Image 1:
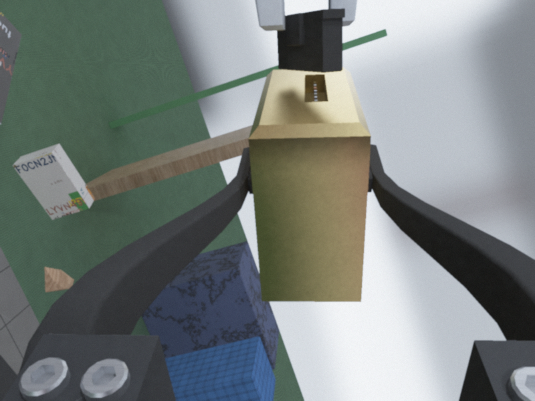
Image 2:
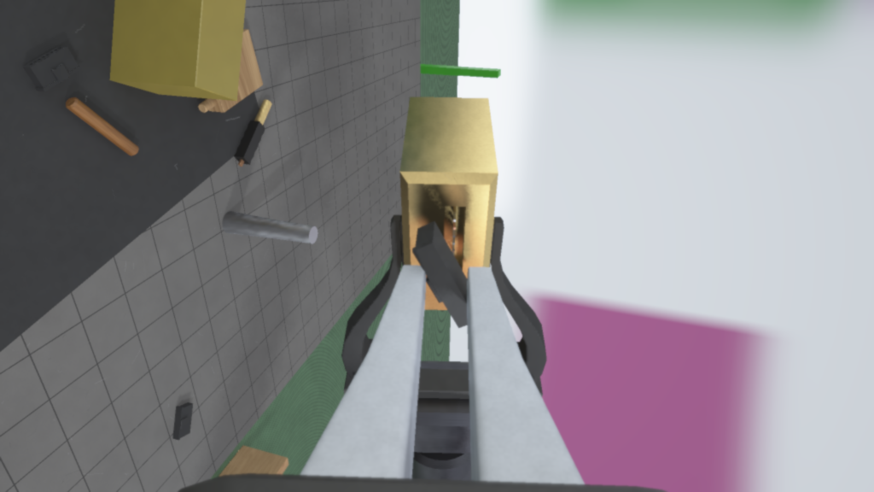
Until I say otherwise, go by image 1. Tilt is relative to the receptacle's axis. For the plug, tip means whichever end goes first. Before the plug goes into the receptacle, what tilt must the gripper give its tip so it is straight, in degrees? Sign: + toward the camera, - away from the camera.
-10°
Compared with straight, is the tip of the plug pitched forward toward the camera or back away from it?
The tip is pitched forward toward the camera.
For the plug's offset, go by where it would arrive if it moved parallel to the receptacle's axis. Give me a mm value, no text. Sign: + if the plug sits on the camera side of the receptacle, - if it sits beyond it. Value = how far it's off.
2.2
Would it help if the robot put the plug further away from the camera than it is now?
Yes
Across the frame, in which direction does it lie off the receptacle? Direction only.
left
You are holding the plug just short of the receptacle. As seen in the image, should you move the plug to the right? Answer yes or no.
Yes
